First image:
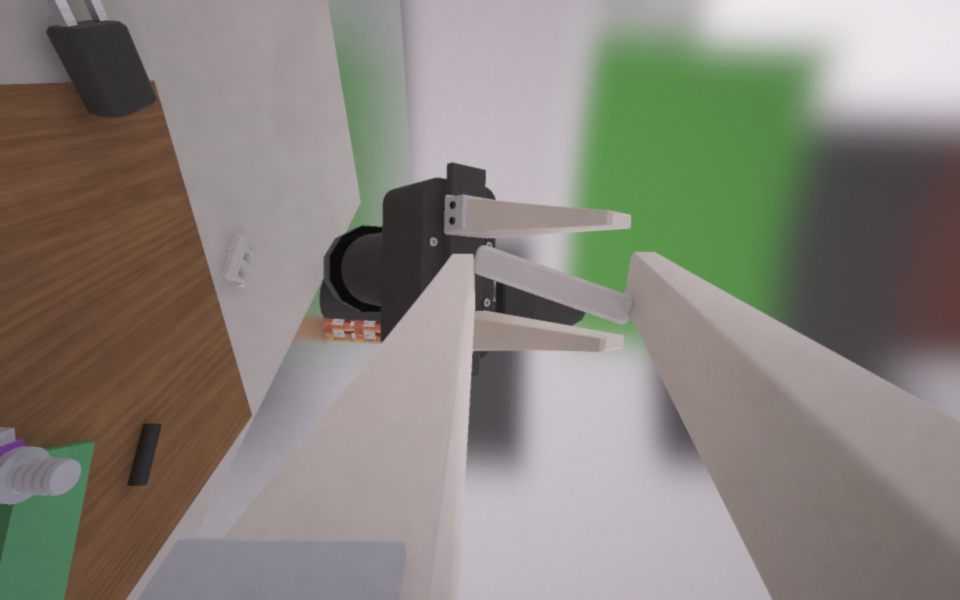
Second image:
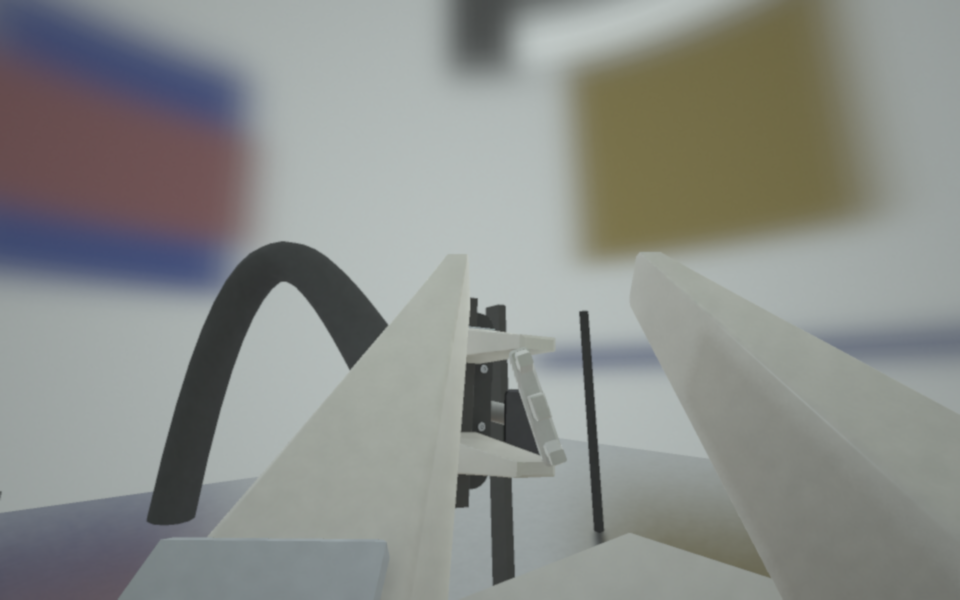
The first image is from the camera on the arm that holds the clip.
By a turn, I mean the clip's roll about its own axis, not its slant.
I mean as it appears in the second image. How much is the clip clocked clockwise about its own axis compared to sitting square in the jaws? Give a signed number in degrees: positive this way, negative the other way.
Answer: -20
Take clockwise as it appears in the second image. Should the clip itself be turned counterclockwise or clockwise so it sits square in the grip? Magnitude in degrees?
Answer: Clockwise, 20°
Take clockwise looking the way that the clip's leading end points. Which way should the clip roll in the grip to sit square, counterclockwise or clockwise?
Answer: Counterclockwise
